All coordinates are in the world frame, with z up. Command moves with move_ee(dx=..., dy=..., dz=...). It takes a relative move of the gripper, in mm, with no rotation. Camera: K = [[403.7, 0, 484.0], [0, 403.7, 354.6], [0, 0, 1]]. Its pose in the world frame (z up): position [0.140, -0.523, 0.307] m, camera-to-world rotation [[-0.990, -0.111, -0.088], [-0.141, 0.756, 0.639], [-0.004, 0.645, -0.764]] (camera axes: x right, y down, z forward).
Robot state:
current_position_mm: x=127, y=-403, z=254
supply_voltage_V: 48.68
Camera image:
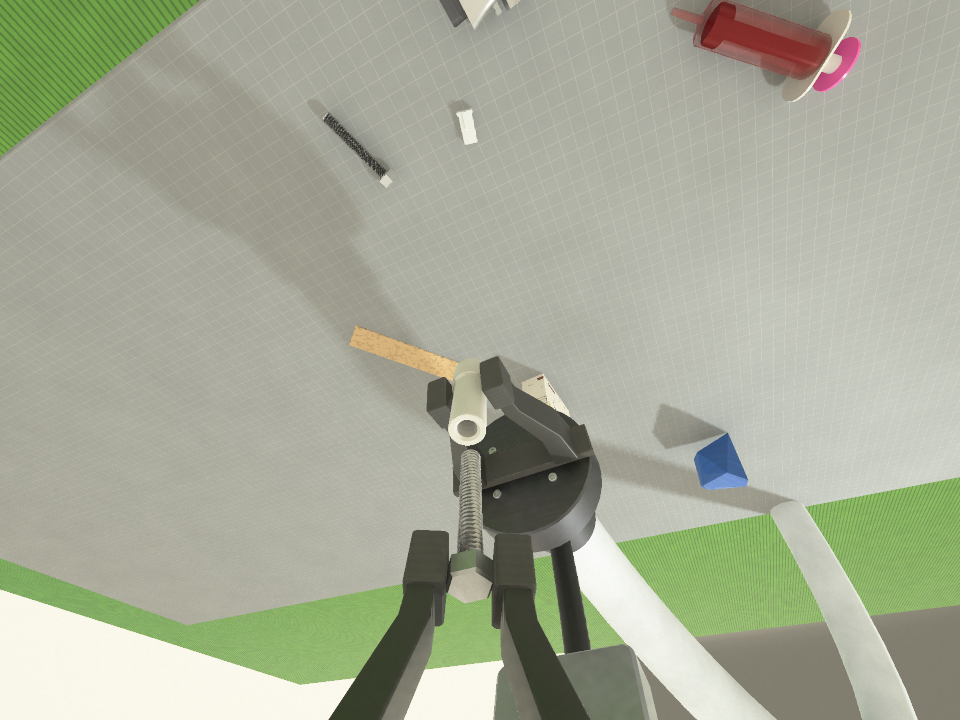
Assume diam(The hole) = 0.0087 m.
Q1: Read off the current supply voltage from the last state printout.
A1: 48.68 V
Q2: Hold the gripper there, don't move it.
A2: move_ee(dx=0, dy=0, dz=0)
